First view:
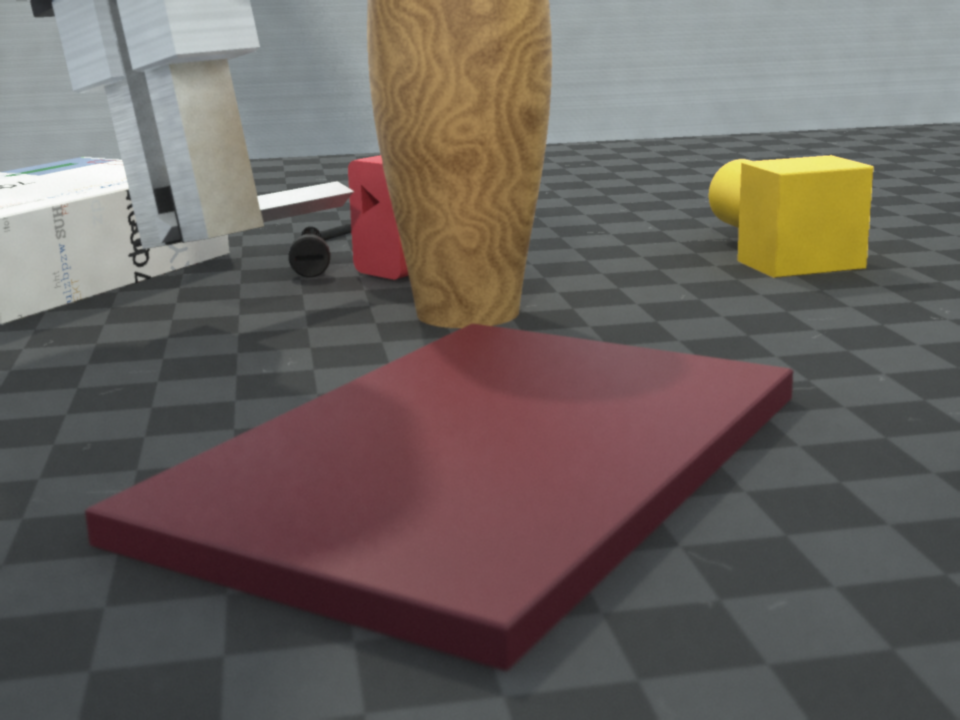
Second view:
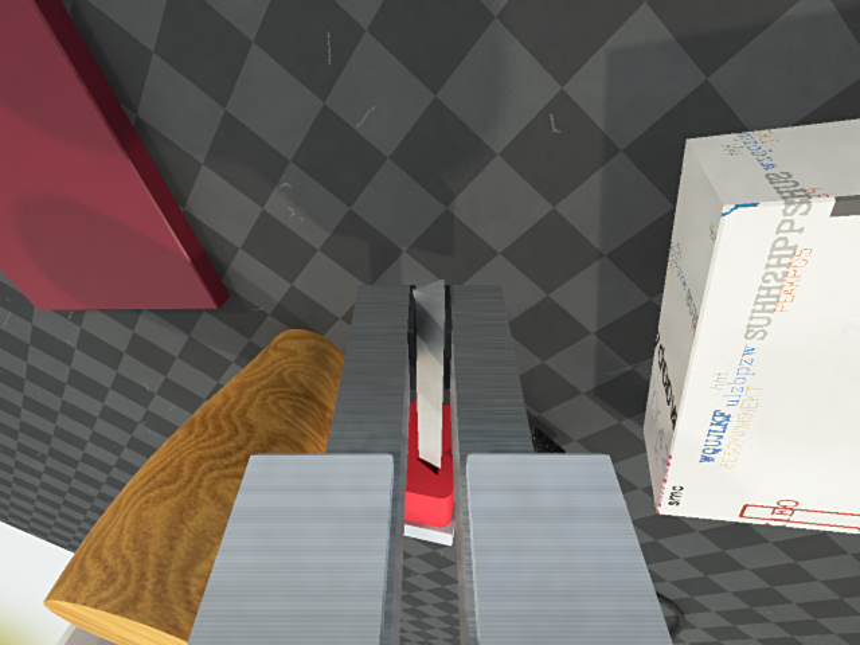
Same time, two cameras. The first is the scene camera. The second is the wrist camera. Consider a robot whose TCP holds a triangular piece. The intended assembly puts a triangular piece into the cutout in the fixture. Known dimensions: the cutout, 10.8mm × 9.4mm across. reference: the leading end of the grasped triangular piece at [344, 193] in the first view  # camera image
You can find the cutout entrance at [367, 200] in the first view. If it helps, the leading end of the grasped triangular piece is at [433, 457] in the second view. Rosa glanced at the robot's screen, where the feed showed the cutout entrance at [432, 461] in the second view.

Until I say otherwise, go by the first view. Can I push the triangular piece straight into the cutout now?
No. Twist the triangular piece 12.4° clockwise, as seen from its tail end. Shift the triangular piece 4.1 mm toward the bottom of the picture. Then push it straight in.
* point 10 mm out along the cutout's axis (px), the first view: [346, 204]
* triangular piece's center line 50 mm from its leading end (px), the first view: [228, 215]
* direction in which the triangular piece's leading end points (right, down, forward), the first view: [0.66, -0.24, 0.71]
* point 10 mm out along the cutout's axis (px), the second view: [432, 446]
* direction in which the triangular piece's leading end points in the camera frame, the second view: [0.00, 0.74, 0.67]
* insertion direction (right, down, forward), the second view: [0.00, 0.75, 0.66]
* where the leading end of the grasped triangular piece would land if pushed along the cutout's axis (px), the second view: [433, 471]
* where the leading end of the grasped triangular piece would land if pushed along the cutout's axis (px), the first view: [364, 189]
